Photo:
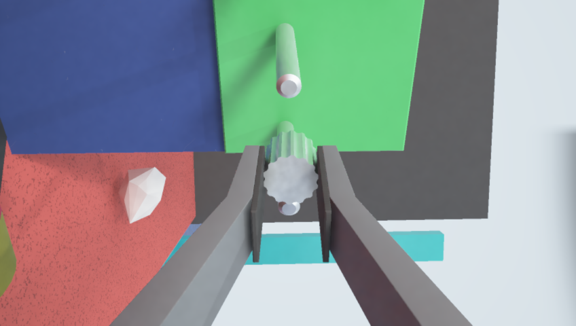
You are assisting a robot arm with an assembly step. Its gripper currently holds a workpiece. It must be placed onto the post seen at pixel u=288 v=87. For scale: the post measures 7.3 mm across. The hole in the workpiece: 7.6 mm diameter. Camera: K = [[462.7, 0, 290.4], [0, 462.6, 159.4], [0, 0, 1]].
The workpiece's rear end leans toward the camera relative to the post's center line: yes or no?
yes

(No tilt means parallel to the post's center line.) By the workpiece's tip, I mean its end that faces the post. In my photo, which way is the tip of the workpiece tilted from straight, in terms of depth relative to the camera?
Away from the camera

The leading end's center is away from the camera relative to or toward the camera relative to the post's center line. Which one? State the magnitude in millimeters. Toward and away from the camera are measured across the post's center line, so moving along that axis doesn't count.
away, 21 mm

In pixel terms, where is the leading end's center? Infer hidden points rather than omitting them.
[290, 153]

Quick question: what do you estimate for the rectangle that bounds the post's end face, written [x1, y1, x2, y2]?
[280, 80, 296, 95]

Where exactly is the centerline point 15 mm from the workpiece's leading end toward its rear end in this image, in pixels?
[290, 177]

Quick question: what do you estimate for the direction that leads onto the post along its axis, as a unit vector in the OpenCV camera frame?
[-0.03, -0.50, 0.87]

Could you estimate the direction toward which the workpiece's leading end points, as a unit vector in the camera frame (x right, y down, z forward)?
[0.00, -0.45, 0.89]

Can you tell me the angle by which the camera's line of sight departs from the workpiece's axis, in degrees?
26 degrees

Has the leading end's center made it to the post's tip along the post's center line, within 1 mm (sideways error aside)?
yes

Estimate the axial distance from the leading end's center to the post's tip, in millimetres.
1 mm

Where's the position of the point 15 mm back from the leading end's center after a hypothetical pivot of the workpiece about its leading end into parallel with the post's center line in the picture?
[292, 179]

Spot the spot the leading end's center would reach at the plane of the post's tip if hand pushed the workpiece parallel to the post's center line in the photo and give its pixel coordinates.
[290, 152]

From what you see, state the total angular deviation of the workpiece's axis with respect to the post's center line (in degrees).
4 degrees
